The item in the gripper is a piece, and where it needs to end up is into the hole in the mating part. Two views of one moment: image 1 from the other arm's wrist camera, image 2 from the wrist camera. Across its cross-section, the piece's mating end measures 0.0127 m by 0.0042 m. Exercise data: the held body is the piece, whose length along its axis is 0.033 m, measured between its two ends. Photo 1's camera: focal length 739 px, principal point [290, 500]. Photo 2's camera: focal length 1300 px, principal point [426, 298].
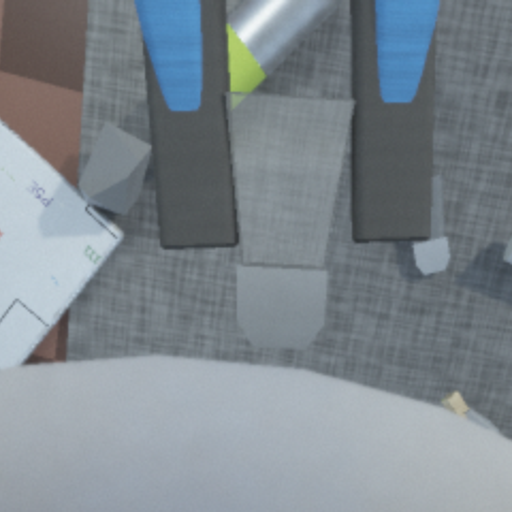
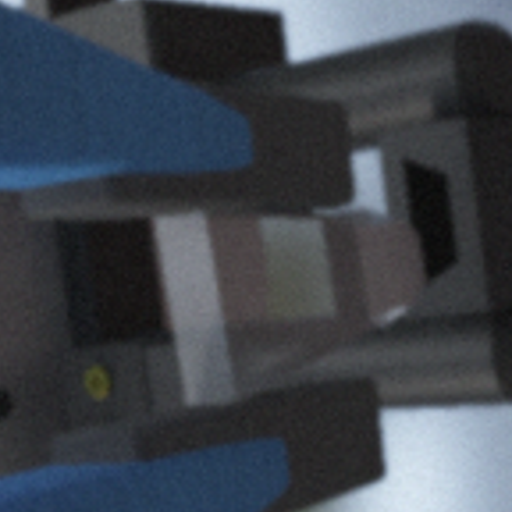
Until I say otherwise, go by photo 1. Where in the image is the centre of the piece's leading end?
[279, 346]

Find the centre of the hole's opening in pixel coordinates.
[253, 385]

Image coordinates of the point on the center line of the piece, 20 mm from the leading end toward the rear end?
[285, 202]

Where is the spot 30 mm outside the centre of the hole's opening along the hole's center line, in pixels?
[251, 170]

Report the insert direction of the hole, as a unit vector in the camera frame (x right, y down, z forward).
[-0.01, 0.92, 0.38]

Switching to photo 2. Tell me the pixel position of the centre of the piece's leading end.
[411, 259]

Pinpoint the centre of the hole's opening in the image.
[431, 220]

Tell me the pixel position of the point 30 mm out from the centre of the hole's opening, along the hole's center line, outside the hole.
[262, 239]

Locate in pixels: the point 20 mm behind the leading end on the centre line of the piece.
[291, 287]

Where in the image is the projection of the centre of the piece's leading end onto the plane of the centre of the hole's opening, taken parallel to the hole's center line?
[440, 255]

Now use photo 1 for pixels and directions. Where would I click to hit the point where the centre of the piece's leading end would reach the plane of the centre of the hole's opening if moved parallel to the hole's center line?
[279, 385]

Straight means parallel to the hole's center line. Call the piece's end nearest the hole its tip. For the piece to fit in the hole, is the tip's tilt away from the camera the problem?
Yes

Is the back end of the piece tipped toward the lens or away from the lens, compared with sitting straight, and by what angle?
Toward the lens, 3°

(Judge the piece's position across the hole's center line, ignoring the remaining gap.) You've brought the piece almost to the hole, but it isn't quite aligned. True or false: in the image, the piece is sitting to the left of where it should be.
False

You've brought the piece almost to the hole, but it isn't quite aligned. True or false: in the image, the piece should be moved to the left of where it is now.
True

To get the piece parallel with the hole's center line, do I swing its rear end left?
Yes
